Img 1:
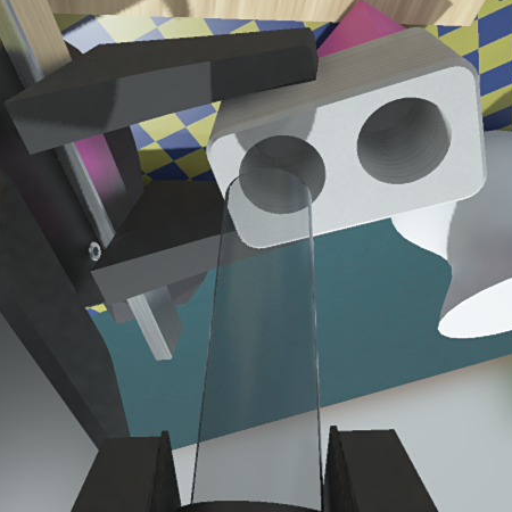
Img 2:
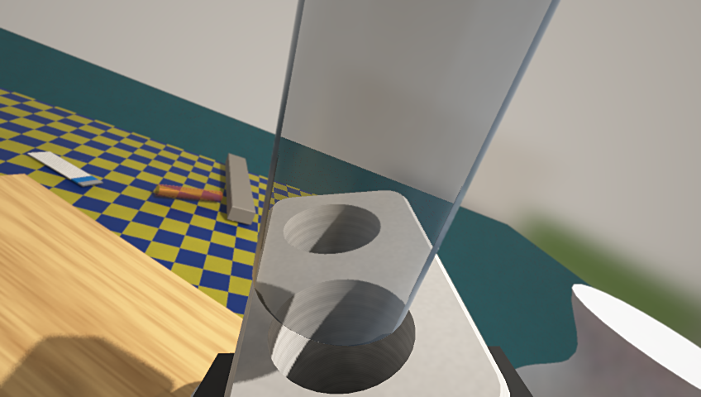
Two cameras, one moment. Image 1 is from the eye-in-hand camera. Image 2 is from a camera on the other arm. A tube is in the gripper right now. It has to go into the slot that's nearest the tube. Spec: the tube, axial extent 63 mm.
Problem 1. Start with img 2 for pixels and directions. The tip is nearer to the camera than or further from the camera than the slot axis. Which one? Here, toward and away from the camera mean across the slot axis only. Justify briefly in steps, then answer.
Img 2: tip at x=331, y=284, slot at x=341, y=326
Img 1: tip at x=268, y=196, slot at x=282, y=176
Let g be the gap along the axis, d the offset away from img 2's camera, and s the offset to the right in img 2
s ≈ -0.8 mm
In img 2 it looks 3.9 mm out along the axis: 0.7 g + 0.71 d + 0.01 s = 3.9
In img 1 it looks -2.5 mm across the axis (right is positive): 0.96 d + 0.27 s = -2.5
Solving: g = 8.0 mm, d = -2.4 mm
Answer: Nearer
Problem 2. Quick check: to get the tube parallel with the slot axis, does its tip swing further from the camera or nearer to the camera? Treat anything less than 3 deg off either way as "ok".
Nearer
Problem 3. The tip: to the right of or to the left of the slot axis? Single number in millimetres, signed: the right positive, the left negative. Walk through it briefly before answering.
Tip at x=331, y=284, slot at x=341, y=326
Gap along the axis ≈ 8.1 mm
Pushed straight in, it lands at x=335, y=343
Its miss has a component of 7.0 px to the left
Scale that way ≈ 8.98 px/mm
Offset = 7.0 / 8.98 = 0.8 mm
Answer: -0.8
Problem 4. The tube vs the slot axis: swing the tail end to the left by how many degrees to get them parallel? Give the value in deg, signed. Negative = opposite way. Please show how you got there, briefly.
Tip at x=331, y=284
20 mm back along its center line: x=396, y=82
If it were straight, that would be at x=313, y=69
The difference has a component of 79.4 px to the right
At about 13.7 px/mm, that's 79.4 / 13.7 = 5.8 mm
Its tail end leans asin(5.8 / 20) = 17° that way, so its tip points to the left
Answer: 17
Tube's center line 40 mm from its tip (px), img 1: x=259, y=422
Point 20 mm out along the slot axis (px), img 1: x=282, y=232
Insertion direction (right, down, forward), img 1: [0.06, -0.55, 0.84]
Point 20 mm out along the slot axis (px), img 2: x=330, y=161
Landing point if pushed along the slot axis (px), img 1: x=268, y=176
